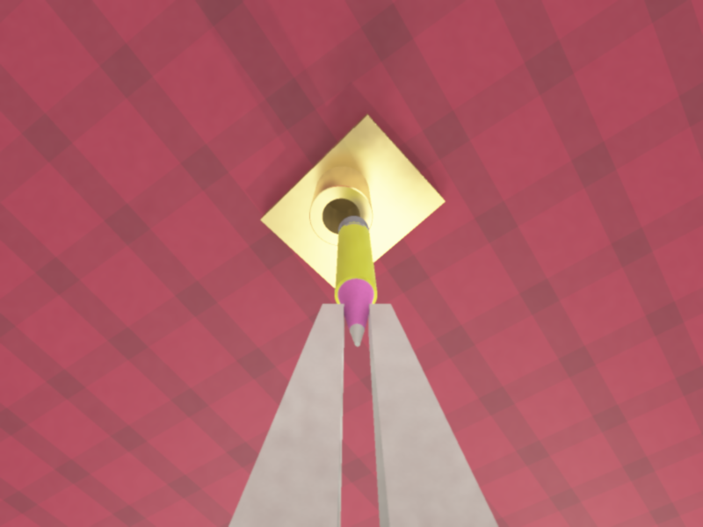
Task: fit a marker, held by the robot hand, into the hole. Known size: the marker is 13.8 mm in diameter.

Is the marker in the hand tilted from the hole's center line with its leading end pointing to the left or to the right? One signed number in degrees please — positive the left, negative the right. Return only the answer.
0

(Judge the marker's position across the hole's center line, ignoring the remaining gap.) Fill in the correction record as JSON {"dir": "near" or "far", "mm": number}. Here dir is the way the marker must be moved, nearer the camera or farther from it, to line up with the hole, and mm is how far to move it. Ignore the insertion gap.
{"dir": "near", "mm": 2.8}

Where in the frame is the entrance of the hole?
(341, 216)

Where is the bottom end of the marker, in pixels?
(353, 229)

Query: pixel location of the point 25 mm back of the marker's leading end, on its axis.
(354, 251)

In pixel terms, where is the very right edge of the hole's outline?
(360, 217)

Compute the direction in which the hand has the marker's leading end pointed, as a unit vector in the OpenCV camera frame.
[0.00, -0.41, 0.91]

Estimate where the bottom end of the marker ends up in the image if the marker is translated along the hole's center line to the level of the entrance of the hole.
(353, 222)

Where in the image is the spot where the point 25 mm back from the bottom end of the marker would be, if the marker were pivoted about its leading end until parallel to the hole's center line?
(354, 251)

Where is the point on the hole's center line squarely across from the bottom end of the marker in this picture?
(340, 223)
